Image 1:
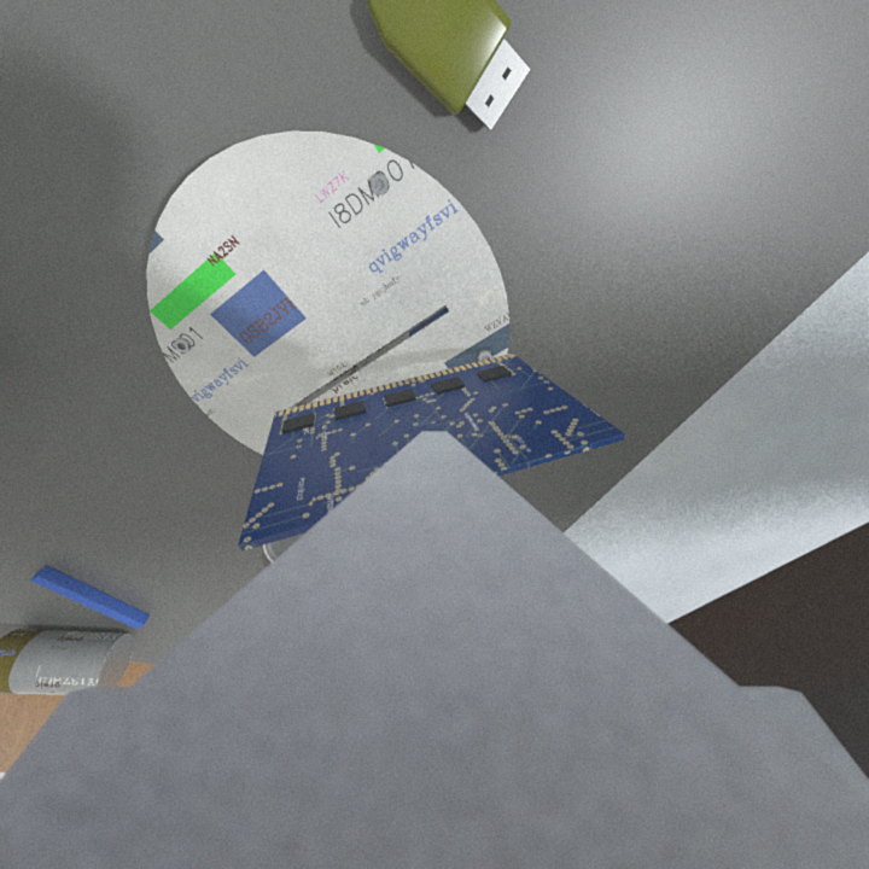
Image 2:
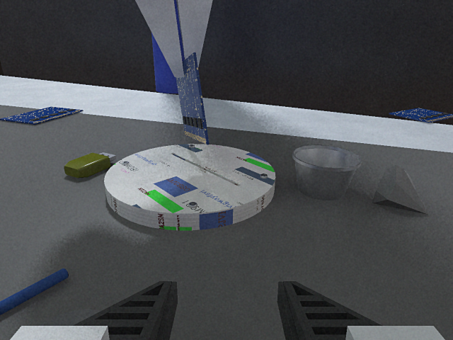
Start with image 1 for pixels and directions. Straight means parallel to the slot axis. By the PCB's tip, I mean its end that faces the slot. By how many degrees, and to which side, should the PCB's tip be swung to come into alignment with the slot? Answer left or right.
9.1 degrees, right
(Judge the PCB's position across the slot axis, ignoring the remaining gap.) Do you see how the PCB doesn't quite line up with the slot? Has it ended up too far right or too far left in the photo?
It's ended up too far right.
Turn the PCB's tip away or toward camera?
toward
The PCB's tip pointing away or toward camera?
away
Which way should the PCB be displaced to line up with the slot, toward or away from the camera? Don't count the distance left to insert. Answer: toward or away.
away
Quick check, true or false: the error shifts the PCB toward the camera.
True
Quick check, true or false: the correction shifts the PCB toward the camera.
False
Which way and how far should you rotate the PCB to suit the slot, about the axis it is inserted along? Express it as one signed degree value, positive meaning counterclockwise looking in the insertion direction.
+24.4°
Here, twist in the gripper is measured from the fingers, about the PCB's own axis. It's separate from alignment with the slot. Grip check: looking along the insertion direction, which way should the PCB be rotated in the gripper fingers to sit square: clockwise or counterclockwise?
Clockwise
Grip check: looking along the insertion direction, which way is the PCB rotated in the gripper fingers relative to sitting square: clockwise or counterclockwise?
Counterclockwise
